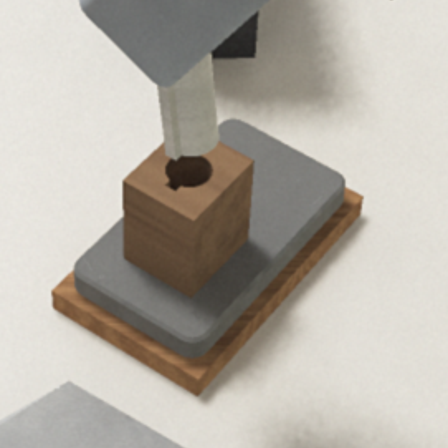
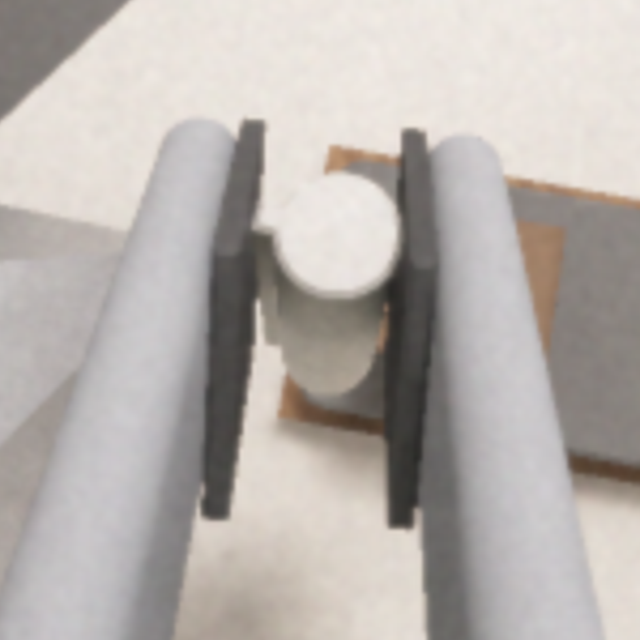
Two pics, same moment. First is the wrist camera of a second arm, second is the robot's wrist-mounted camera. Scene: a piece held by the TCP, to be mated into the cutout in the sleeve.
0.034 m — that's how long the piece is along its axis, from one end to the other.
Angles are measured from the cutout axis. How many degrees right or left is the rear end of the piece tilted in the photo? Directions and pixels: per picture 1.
6° left.
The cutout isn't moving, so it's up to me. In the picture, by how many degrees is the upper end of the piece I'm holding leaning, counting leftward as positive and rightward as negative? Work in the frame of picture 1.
6°
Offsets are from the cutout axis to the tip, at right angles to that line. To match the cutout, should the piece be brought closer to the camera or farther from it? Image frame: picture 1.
Farther
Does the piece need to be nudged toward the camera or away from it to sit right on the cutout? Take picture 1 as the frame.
Away from it
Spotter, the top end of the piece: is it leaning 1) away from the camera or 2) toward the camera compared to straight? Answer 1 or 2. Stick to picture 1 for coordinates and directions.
1
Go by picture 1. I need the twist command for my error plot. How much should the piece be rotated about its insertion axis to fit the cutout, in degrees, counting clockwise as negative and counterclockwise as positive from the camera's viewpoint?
4°
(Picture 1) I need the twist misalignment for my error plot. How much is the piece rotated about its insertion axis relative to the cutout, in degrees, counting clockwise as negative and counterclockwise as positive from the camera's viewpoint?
-4°
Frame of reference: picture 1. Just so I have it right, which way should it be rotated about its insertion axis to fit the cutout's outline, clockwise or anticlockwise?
Anticlockwise
